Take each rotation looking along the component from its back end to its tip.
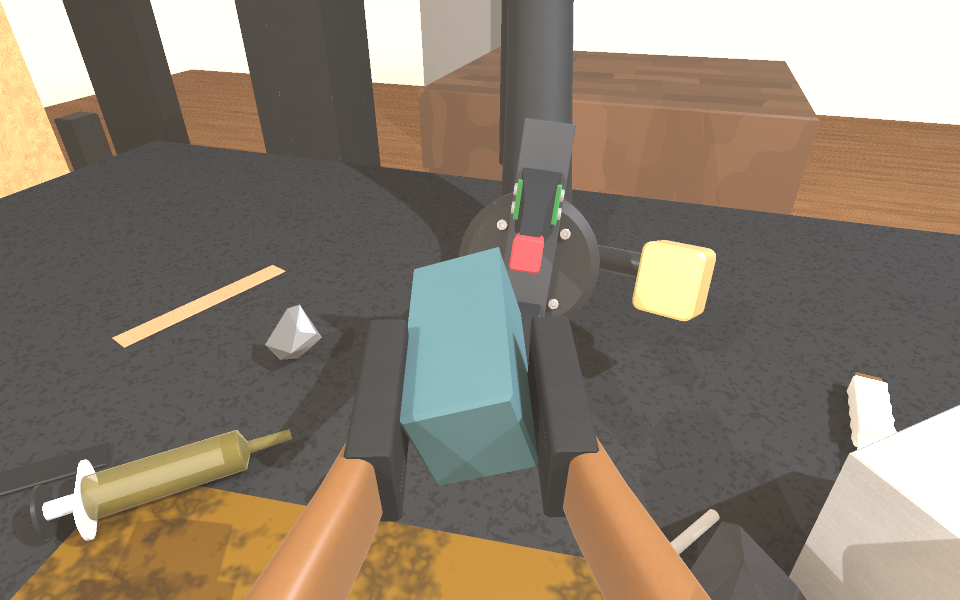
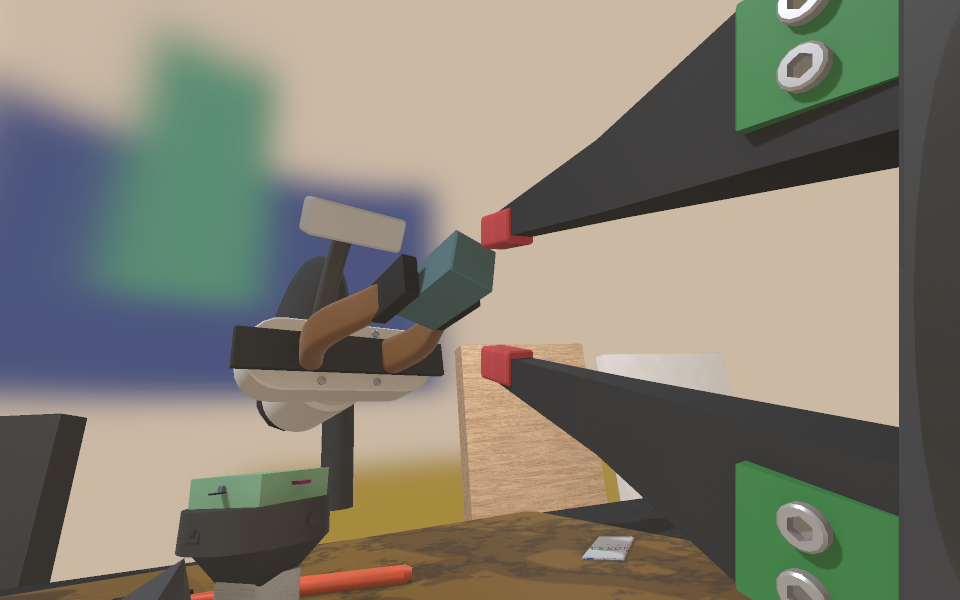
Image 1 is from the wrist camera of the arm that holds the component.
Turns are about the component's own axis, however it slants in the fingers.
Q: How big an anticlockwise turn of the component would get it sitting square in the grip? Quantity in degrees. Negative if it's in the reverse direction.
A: -16

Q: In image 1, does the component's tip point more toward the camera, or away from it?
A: away

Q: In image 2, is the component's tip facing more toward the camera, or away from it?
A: toward
